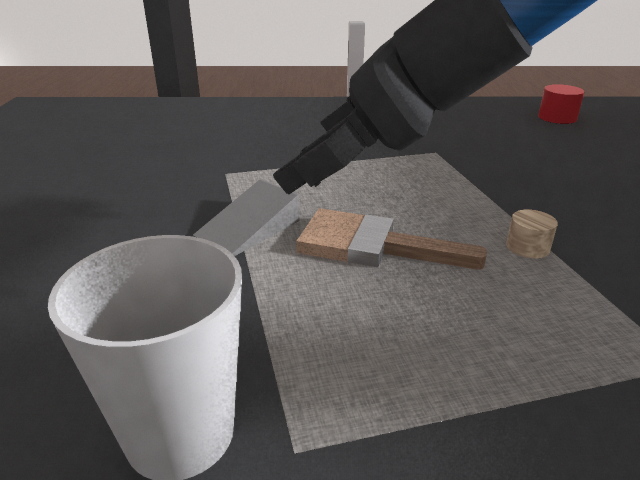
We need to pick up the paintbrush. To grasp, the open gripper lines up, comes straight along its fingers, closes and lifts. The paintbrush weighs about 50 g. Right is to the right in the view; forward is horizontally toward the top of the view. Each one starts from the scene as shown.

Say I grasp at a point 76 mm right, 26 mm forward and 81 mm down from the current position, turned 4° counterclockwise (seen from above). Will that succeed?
Yes.

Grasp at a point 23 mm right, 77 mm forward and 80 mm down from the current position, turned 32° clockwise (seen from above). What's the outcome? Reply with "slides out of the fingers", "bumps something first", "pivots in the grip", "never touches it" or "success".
slides out of the fingers

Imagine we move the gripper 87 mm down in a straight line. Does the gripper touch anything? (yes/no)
yes

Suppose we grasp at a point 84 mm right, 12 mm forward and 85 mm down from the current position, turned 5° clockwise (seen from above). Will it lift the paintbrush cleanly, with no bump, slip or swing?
Yes

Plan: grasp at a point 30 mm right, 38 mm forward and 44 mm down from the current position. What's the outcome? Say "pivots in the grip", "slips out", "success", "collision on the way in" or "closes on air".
closes on air

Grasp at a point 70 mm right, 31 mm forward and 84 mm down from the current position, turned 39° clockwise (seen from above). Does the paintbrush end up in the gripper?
No

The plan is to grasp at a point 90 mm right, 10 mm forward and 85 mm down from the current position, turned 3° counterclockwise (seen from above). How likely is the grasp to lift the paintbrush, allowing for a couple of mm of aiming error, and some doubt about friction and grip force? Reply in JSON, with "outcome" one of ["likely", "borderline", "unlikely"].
{"outcome": "likely"}

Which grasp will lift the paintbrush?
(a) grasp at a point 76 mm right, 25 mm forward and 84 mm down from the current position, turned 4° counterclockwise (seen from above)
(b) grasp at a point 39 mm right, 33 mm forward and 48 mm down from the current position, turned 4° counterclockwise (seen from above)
(a)

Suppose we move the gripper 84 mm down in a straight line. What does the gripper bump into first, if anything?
The paintbrush

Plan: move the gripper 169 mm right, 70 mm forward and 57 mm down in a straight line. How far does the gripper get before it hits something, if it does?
All the way
